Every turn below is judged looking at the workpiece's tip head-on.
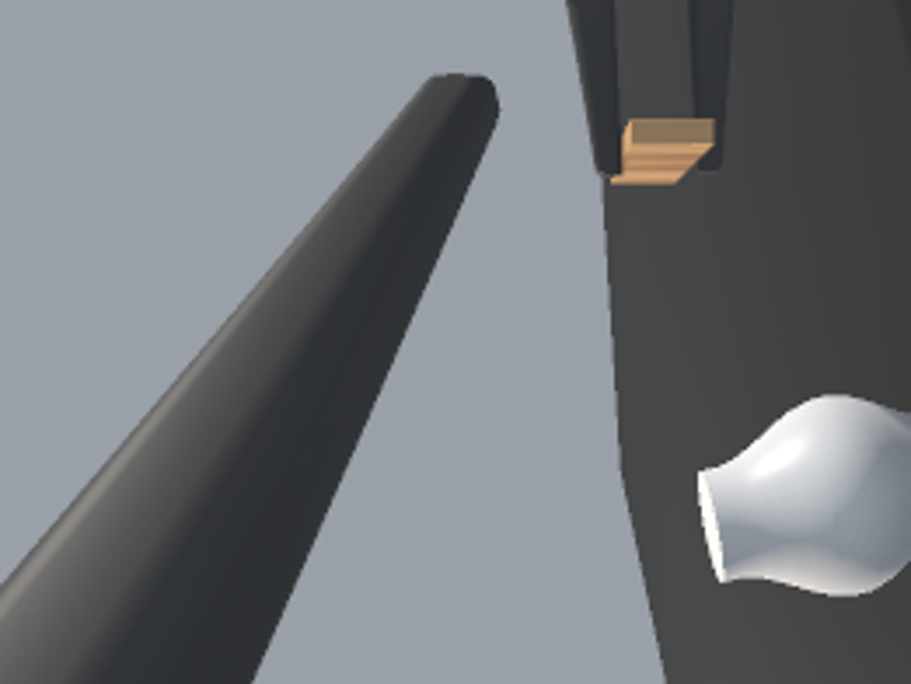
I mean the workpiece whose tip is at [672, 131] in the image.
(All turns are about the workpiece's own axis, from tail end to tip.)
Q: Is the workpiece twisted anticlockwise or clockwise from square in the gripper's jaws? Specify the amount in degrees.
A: clockwise, 1.7°
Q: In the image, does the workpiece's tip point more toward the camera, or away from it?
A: toward
